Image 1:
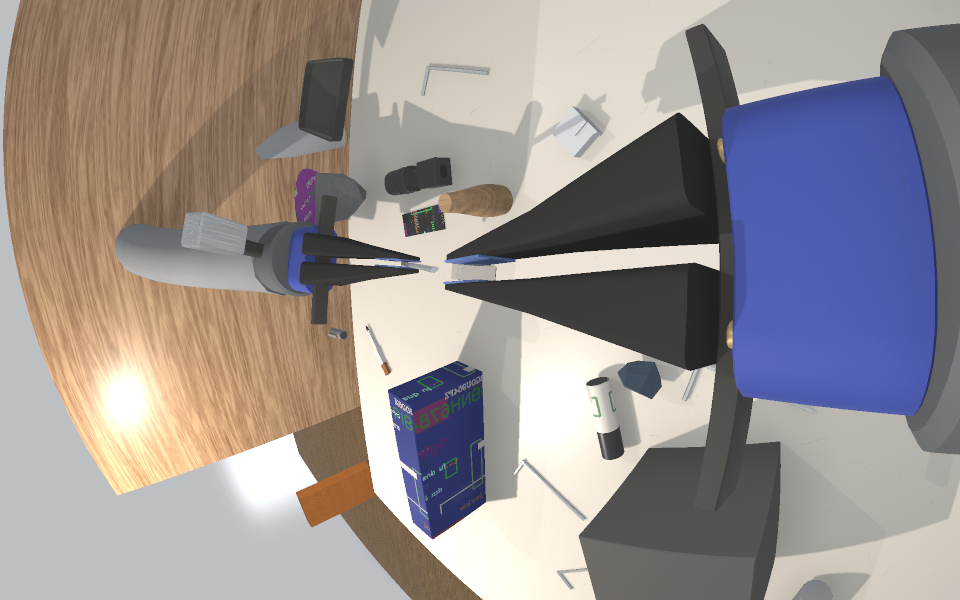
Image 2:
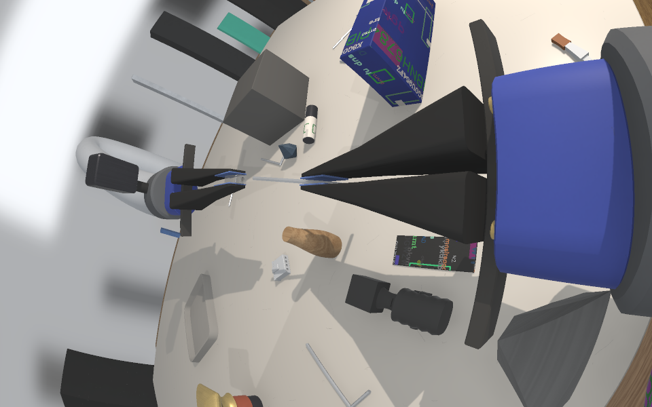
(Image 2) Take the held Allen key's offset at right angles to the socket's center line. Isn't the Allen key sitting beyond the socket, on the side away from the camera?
No
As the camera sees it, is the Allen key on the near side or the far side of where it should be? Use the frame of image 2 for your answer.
the near side
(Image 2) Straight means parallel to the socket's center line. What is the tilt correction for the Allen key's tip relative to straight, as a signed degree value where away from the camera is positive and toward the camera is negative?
+8°
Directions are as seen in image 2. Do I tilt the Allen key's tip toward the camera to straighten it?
No.
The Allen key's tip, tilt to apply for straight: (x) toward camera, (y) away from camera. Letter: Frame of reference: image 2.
y
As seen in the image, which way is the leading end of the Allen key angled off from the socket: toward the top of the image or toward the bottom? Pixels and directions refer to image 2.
top
